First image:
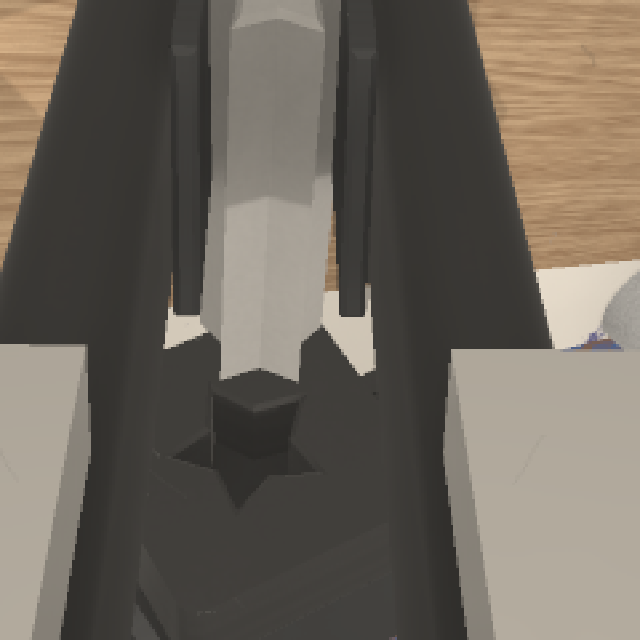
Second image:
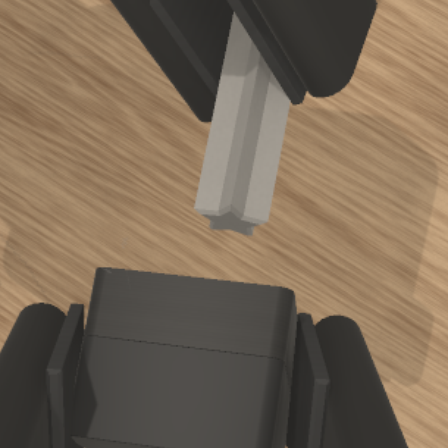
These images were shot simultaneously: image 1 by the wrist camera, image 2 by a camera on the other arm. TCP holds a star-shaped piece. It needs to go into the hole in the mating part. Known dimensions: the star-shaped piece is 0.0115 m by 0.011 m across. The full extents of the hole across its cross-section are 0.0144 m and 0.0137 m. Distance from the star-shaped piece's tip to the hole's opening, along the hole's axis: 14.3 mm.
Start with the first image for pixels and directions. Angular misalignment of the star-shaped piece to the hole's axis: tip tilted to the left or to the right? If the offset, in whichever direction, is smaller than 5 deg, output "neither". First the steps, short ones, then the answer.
Tip at [259, 343]
30 mm back along its center line: [272, 107]
If it were straight, that would be at [261, 110]
The difference has a component of 11.0 px to the right
At about 12.26 px/mm, that's 11.0 / 12.26 = 0.9 mm
Its back end leans asin(0.9 / 30) = 2° that way, so its tip points to the left
Answer: neither
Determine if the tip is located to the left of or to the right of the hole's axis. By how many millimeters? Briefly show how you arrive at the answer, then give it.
Tip at [259, 343], hole at [247, 442]
Gap along the axis ≈ 14.3 mm
Pushed straight in, it lands at [259, 434]
Its miss has a component of 11.3 px to the right
Scale that way ≈ 10.03 px/mm
Offset = 11.3 / 10.03 = 1.1 mm
Answer: 1.1 mm right
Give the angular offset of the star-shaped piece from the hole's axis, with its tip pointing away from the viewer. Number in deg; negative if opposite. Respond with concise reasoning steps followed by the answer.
Tip at [259, 343]
30 mm back along its center line: [272, 107]
If it were straight, that would be at [261, 110]
The difference has a component of 3.1 px away from the viewer
At about 8.35 px/mm, that's 3.1 / 8.35 = 0.4 mm
Its back end leans asin(0.4 / 30) = 1° that way, so its tip points toward the viewer
Answer: -1
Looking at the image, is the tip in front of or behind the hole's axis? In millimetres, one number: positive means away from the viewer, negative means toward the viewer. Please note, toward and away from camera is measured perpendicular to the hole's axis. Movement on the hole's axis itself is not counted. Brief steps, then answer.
The first image: tip at [259, 343], hole at [247, 442]
The second image: tip at [230, 223], hole at [206, 309]
Let g be the gap along the axis, d the offset away from the first image's camera, and s the offset to the right in the first image
s ≈ 1.1 mm
In the first image it looks 9.1 mm out along the axis: 0.58 g + 0.81 d = 9.1
In the second image it looks 13.7 mm out along the axis: 0.96 g - 0.22 d + 0.18 s = 13.7
Solving: g = 14.3 mm, d = 1.0 mm
Answer: 1.0
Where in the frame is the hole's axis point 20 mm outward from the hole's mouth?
[247, 313]
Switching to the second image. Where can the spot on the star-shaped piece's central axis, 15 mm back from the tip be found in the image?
[247, 134]
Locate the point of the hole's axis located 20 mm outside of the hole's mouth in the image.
[226, 187]
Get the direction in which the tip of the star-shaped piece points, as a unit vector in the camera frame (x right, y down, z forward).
[-0.18, 0.97, -0.16]
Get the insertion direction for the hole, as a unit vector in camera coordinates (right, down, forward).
[-0.15, 0.97, -0.17]
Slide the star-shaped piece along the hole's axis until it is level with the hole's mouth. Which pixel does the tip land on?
[216, 311]
